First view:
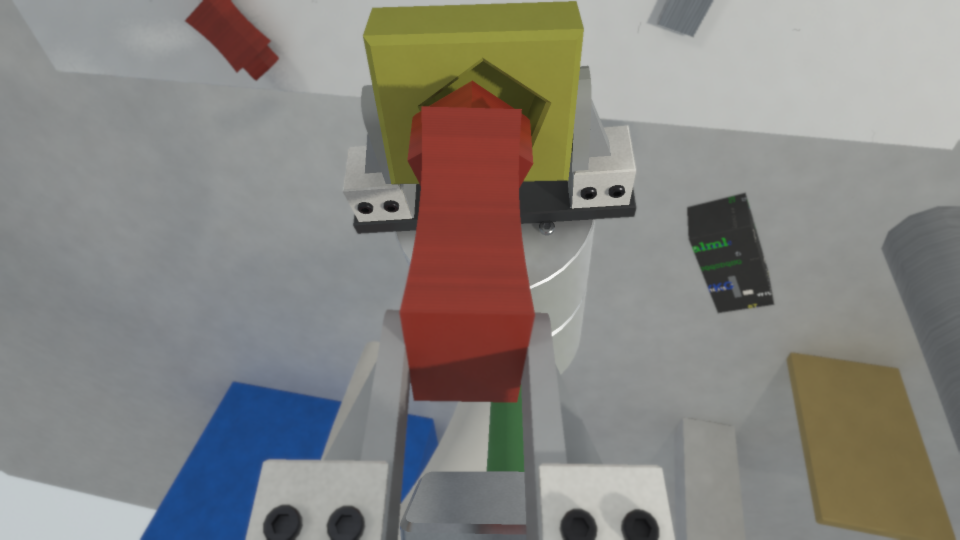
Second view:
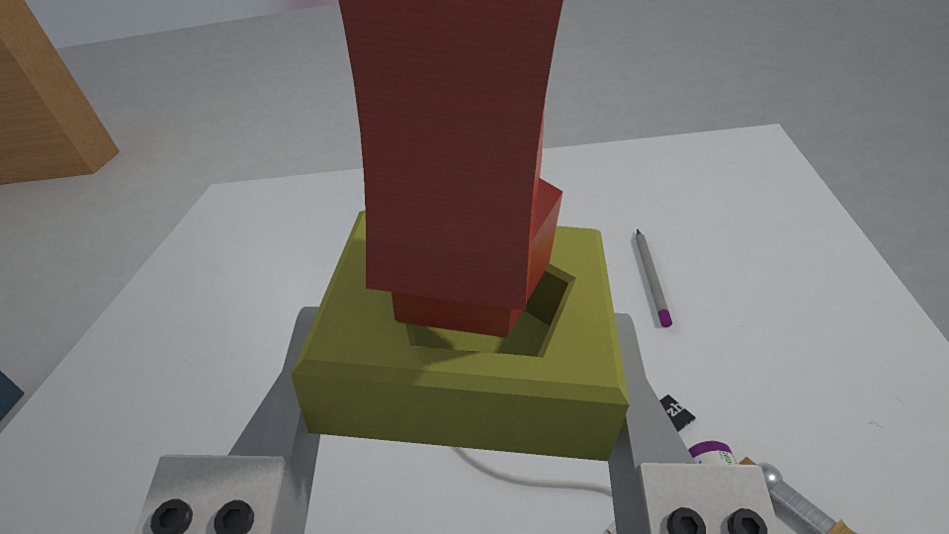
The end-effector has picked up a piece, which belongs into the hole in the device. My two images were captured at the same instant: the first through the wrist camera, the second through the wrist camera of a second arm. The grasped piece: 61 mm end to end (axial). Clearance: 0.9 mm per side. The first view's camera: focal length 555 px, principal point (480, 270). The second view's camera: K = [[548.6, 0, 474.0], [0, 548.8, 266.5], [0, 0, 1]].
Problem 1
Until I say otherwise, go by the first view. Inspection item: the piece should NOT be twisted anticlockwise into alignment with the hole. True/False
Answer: False

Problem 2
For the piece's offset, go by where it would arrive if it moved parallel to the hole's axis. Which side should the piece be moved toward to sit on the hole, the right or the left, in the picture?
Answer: right

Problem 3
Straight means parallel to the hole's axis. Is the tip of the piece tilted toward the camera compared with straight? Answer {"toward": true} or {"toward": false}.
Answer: {"toward": true}

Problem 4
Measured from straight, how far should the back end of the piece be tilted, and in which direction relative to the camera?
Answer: 6°, toward the camera
